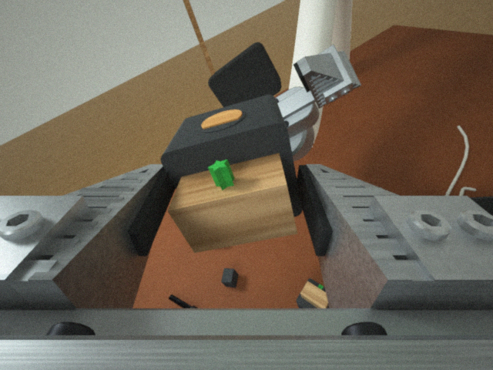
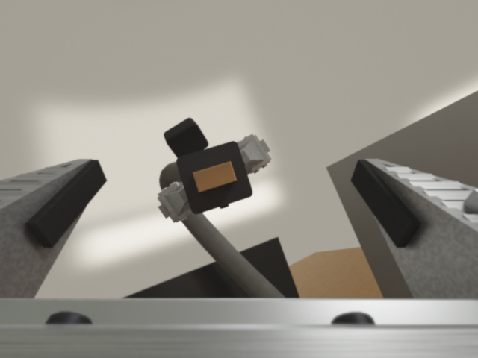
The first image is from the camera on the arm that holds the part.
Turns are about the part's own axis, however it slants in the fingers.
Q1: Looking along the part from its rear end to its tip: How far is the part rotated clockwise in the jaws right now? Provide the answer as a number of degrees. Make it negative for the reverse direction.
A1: -16

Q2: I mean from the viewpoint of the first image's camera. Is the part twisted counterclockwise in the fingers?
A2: Yes
